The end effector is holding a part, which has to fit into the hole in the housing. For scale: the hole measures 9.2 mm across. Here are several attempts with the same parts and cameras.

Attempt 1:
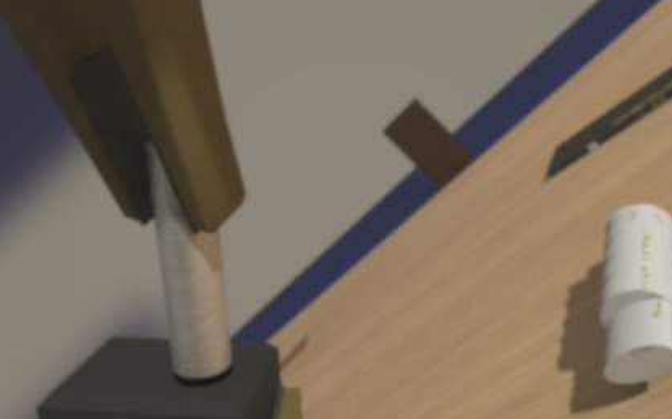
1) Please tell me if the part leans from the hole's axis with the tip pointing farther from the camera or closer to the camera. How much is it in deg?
0°
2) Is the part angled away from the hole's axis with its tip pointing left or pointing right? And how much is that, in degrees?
0°
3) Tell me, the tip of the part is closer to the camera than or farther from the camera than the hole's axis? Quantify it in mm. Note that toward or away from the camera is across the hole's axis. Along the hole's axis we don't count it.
0.0 mm
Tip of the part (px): (202, 363)

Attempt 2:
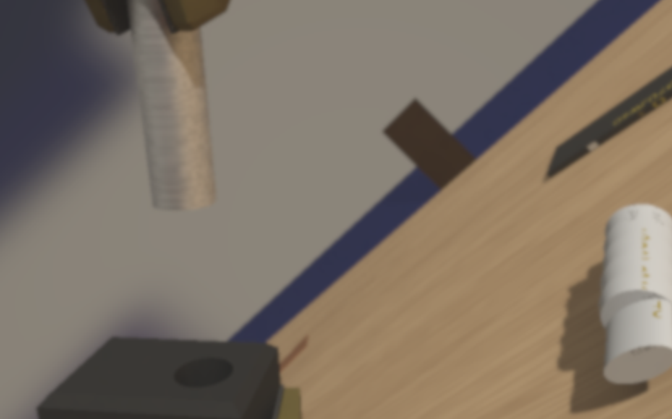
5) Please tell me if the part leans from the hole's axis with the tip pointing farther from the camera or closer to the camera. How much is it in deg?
0°
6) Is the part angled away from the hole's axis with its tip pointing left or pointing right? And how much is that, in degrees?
0°
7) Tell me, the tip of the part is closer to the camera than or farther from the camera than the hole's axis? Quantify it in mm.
0.0 mm
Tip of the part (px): (185, 202)

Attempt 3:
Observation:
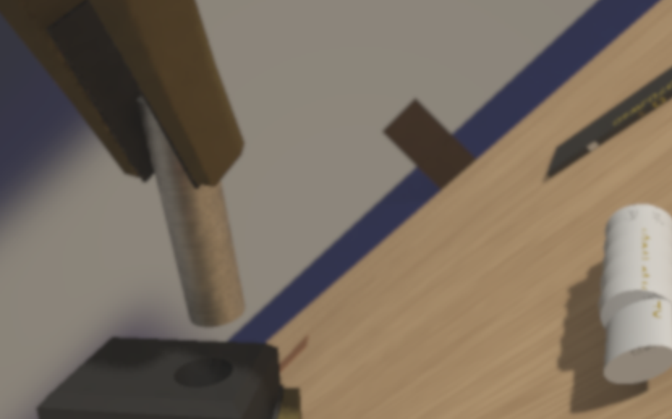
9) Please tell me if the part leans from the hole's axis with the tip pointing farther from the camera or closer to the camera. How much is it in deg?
Farther, 6°
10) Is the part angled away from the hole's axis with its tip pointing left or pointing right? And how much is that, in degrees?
Right, 6°
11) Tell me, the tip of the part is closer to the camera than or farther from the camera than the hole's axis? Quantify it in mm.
Farther, 3.5 mm
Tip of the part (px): (217, 311)

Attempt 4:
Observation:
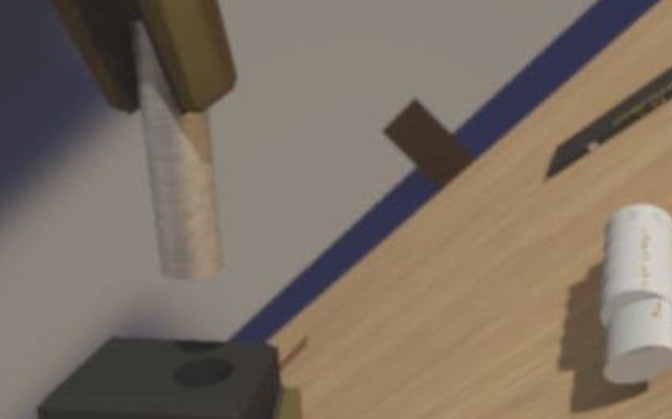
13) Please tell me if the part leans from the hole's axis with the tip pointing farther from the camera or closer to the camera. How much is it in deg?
0°
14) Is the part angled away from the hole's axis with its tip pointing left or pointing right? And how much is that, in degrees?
0°
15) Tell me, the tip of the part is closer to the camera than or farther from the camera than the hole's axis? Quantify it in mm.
Closer, 0.1 mm
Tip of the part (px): (192, 268)

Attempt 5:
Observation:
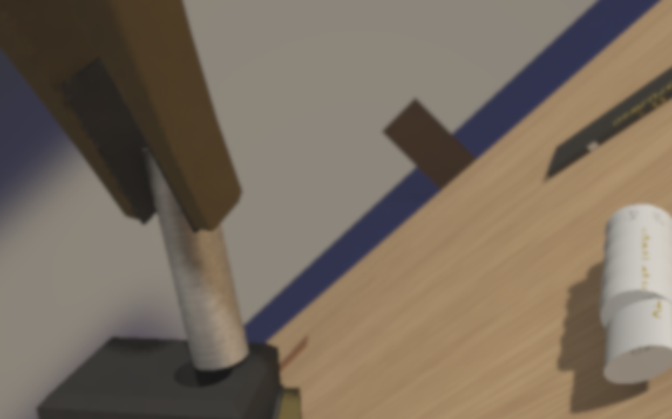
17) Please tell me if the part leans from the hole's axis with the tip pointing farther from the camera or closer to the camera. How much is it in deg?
Closer, 5°
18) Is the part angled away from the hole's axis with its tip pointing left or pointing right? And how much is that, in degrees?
Right, 6°
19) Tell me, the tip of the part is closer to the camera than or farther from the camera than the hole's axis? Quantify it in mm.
Farther, 2.7 mm
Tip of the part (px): (220, 356)

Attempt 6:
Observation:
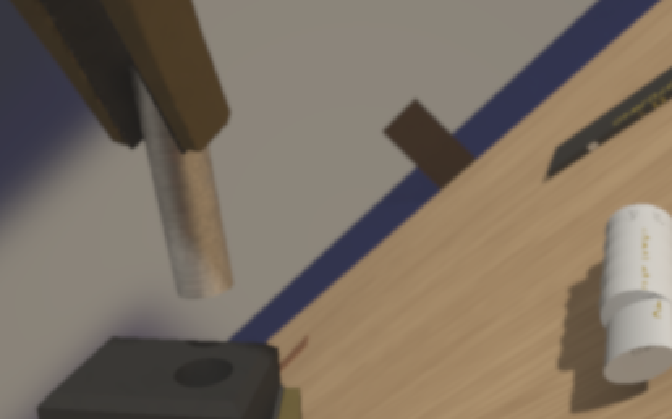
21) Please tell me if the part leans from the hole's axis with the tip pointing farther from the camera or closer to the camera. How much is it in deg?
Closer, 2°
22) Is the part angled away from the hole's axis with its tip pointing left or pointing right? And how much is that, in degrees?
Right, 5°
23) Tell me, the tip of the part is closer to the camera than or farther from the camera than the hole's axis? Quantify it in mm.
Farther, 4.9 mm
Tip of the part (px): (205, 288)

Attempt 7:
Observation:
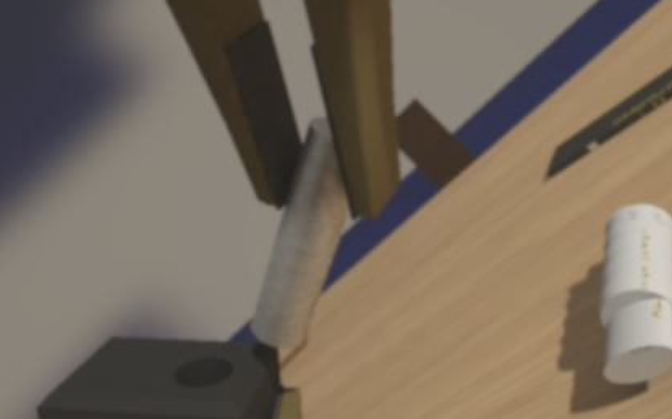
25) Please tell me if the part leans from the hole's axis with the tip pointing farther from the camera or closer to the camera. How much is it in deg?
Farther, 14°
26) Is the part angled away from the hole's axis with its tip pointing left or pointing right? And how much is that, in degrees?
Left, 16°
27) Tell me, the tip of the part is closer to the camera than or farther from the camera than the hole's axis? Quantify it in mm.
Farther, 0.8 mm
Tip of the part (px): (278, 329)

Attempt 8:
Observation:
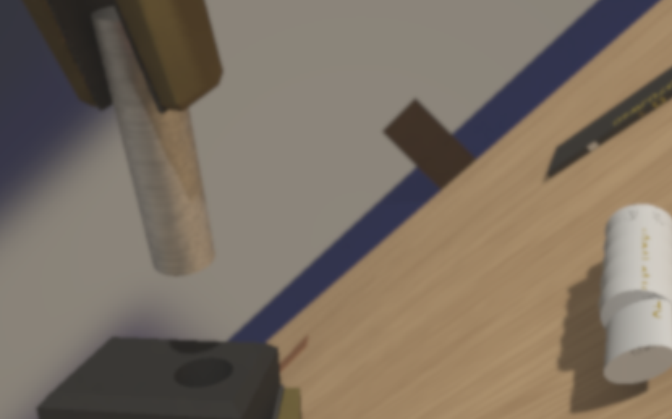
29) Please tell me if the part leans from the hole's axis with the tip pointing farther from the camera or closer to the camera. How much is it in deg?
Farther, 14°
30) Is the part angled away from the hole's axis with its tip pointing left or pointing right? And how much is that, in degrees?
Right, 4°
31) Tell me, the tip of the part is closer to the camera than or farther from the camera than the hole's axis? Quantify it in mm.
Closer, 1.0 mm
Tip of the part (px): (184, 258)
